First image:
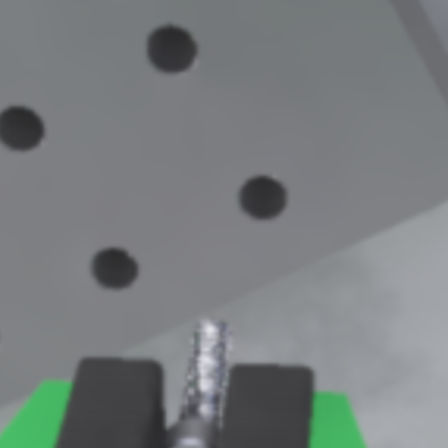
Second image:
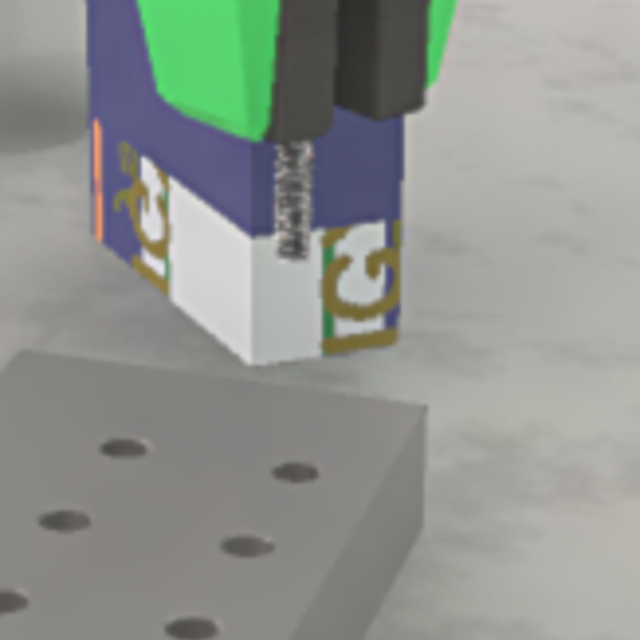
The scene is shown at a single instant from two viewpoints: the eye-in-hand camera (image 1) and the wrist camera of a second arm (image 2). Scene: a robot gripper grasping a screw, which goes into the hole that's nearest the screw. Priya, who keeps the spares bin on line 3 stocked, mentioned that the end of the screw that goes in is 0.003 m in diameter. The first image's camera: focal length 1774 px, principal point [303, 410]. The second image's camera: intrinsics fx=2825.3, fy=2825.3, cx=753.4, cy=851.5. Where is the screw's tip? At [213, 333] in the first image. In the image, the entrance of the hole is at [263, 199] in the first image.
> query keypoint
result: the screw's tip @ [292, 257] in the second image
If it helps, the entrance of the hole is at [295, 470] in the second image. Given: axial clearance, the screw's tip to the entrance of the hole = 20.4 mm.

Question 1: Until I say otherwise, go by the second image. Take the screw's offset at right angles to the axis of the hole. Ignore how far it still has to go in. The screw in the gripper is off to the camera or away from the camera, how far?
To the camera, 2.8 mm.
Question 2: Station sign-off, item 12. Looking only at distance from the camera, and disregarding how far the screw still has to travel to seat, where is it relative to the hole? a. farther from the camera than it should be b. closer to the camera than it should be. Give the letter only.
b
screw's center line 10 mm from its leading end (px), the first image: [201, 405]
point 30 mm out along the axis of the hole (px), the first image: [231, 382]
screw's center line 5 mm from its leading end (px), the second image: [293, 198]
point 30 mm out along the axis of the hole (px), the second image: [298, 133]
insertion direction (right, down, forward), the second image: [-0.09, 0.85, 0.52]
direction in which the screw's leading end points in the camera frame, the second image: [-0.11, 0.84, 0.52]
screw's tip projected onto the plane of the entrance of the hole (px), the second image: [290, 484]
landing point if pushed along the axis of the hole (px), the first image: [236, 214]
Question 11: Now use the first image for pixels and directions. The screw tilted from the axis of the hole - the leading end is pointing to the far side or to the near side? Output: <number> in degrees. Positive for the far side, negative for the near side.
-1
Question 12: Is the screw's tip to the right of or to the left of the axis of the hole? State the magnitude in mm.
left, 2.0 mm
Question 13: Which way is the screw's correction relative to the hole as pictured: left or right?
Right
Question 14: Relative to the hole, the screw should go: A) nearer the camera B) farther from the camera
A
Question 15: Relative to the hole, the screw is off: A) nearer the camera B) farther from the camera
B
